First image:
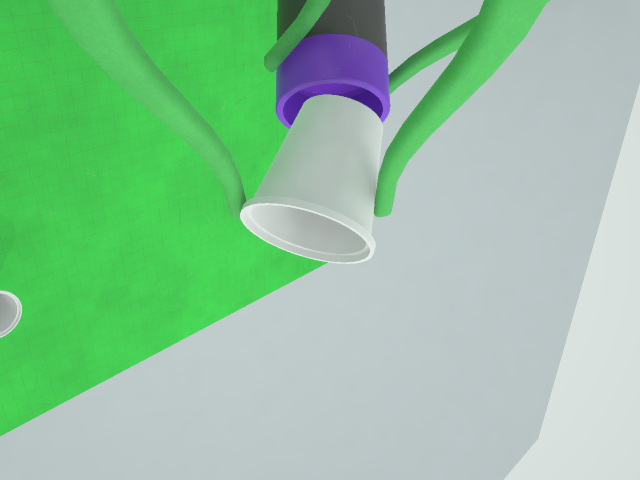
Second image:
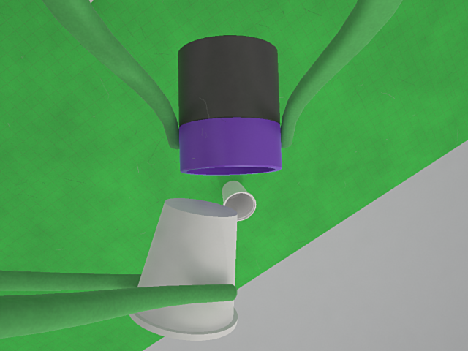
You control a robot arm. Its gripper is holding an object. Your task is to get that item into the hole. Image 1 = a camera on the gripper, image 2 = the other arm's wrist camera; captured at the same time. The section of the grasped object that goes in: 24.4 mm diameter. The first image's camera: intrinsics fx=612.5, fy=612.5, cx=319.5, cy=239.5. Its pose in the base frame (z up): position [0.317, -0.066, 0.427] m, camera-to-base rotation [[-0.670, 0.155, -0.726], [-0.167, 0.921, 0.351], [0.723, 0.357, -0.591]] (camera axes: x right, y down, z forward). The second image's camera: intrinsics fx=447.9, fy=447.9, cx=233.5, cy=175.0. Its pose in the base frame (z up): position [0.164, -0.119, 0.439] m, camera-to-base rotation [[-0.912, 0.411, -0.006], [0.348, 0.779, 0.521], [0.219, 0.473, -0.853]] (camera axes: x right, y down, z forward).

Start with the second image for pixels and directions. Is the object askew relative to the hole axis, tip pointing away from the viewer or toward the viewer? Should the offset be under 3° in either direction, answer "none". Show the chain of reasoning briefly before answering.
If it were straight, the object would be seen about 90° from end-on
It's seen about 101° from end-on
Its back end leans 101 - 90 = 11° away from the viewer, so its tip points toward the viewer
Answer: toward

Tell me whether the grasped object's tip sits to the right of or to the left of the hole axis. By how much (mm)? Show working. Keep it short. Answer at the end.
Tip at x=201, y=207, hole at x=231, y=171
Gap along the axis ≈ 12.9 mm
Pushed straight in, it lands at x=200, y=168
Its miss has a component of 30.3 px to the left
Scale that way ≈ 2.86 px/mm
Offset = 30.3 / 2.86 = 10.6 mm
Answer: left, 10.6 mm

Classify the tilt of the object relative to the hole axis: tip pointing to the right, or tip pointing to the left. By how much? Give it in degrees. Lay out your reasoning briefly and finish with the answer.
Tip at x=201, y=207
30 mm back along its center line: x=186, y=292
If it were straight, that would be at x=203, y=298
The difference has a component of 17.9 px to the left
At about 3.0 px/mm, that's 17.9 / 3.0 = 6.0 mm
Its back end leans asin(6.0 / 30) = 12° that way, so its tip points to the right
Answer: right, 12°

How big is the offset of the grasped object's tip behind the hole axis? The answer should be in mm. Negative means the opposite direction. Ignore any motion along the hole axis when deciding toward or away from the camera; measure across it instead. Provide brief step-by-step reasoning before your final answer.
The second image: tip at x=201, y=207, hole at x=231, y=171
The first image: tip at x=342, y=120, hole at x=332, y=112
Let g be the gap along the axis, d the offset away from the second image's camera, and s the offset to the right in the second image
s ≈ -10.6 mm
In the second image it looks 11.7 mm out along the axis: 1.0 g + 0.09 d = 11.7
In the first image it looks 2.6 mm across the axis (right is positive): -0.75 d + 0.66 s = 2.6
Solving: g = 12.9 mm, d = -12.8 mm
Answer: -12.8
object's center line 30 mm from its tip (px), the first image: x=313, y=211
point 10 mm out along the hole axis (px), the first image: x=333, y=139
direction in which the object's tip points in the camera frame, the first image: [0.27, -0.90, 0.33]
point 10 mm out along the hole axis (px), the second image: x=231, y=198
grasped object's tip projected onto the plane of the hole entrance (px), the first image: x=341, y=82
